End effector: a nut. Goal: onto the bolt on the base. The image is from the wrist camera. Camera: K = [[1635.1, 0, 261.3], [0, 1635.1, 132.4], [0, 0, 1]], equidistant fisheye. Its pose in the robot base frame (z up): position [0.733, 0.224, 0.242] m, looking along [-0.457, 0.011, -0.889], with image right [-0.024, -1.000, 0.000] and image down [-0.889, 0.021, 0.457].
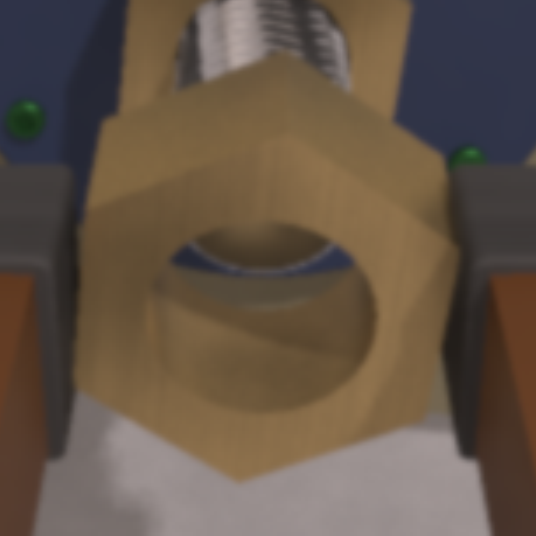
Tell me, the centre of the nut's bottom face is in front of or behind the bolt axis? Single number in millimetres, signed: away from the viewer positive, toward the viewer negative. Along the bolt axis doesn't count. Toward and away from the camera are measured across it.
0

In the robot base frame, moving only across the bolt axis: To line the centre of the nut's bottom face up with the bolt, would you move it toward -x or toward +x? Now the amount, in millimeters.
0 mm

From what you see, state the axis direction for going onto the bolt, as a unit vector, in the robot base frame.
[0.00, 0.00, -1.00]

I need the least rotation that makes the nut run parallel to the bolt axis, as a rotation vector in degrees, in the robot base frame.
[0, 0, 0]

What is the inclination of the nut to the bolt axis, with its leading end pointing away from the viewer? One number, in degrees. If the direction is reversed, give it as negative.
0
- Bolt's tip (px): (262, 193)
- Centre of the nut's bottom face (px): (262, 222)
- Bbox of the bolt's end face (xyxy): [171, 112, 354, 271]
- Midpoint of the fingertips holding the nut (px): (261, 261)
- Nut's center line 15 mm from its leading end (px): (262, 292)
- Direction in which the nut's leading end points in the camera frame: [0.00, -0.46, 0.89]
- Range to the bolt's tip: 19.4 cm
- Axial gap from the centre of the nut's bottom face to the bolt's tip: 7 mm
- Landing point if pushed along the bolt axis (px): (262, 194)
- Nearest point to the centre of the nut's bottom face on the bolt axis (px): (263, 221)
